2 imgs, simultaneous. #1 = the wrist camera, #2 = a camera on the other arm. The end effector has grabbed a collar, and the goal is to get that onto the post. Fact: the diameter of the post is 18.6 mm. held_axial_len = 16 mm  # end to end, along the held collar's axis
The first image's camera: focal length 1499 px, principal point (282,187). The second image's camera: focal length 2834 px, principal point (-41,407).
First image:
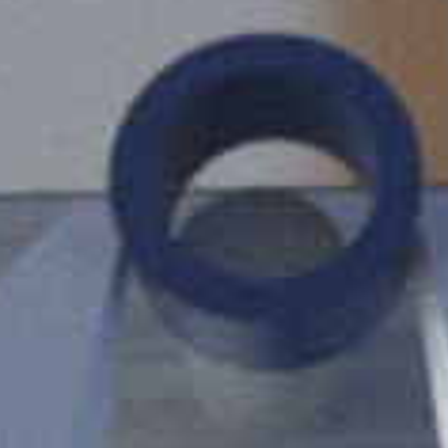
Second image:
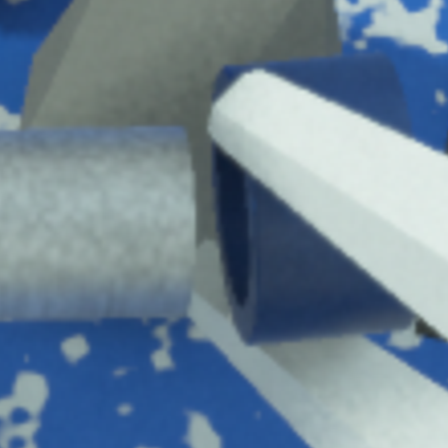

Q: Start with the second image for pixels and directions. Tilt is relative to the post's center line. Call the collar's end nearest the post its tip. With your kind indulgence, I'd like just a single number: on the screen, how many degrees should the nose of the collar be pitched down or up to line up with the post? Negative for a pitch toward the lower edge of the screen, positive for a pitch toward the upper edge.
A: +4°

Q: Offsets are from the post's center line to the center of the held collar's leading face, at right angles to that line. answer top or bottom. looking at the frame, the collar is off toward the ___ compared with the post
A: top

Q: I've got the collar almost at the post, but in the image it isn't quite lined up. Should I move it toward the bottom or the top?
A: bottom

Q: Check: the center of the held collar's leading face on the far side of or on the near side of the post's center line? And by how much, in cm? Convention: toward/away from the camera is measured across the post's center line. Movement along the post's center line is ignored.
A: 0.3 cm to the far side

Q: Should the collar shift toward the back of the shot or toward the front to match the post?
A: Toward the front
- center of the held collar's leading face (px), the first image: (273,234)
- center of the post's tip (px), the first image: (258,273)
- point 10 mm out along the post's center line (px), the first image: (256,245)
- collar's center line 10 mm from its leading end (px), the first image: (268,196)
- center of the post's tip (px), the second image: (182,221)
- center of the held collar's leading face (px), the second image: (232,207)
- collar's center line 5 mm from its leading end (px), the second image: (282,202)
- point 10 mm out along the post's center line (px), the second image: (284,219)
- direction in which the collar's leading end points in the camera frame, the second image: [-0.99, 0.10, -0.04]
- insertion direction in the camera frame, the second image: [-1.00, 0.02, -0.05]
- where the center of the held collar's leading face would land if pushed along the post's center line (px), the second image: (179,208)
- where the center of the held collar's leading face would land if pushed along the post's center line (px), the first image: (274,250)
